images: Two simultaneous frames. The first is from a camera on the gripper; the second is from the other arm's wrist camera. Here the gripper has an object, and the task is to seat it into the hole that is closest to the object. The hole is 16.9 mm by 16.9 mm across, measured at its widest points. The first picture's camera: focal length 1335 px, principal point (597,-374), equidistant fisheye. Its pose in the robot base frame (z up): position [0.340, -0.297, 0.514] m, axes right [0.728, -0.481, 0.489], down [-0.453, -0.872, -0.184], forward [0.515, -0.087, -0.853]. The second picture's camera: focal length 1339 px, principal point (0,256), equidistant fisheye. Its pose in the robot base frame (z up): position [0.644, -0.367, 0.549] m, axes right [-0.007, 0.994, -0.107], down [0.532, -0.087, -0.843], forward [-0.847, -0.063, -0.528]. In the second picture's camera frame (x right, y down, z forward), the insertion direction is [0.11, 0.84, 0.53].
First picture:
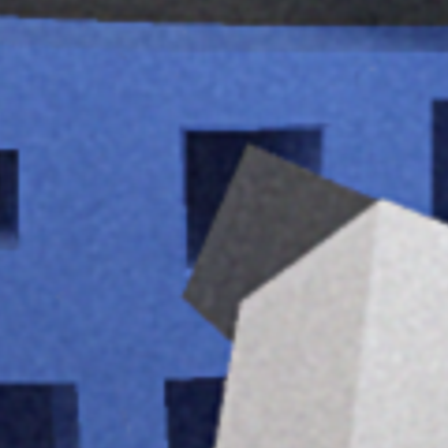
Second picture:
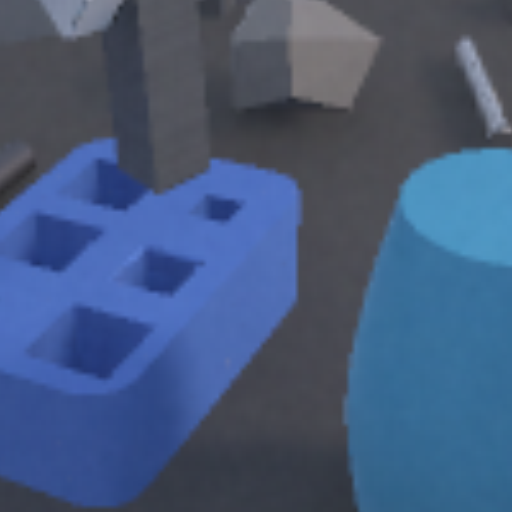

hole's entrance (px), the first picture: (256,199)
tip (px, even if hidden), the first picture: (284,248)
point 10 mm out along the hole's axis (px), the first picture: (280,218)
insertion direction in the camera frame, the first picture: [-0.49, 0.18, 0.85]
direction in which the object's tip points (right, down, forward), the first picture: [-0.56, 0.18, 0.81]
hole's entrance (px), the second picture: (157,269)
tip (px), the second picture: (164,172)
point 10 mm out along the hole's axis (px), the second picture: (155,237)
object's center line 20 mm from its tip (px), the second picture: (157,103)
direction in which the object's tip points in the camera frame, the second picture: [0.15, 0.80, 0.58]
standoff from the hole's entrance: 2.7 cm
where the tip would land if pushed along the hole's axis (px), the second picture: (168,262)
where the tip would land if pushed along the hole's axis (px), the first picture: (220,192)

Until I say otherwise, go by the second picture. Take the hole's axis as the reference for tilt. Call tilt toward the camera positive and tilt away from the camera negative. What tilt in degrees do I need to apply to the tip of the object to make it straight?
+4°

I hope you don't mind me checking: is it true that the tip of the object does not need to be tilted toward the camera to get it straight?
No

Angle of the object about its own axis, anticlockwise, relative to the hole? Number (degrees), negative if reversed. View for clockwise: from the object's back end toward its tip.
-25

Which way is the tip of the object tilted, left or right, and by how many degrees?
Right, 2 degrees

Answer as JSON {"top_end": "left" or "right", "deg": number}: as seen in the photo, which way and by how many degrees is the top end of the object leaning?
{"top_end": "left", "deg": 2}

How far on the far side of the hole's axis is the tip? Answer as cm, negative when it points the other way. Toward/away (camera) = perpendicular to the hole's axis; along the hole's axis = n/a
0.3

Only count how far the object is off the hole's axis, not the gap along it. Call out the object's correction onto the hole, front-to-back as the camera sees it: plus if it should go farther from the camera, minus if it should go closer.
-3 mm

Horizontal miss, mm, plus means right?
3 mm
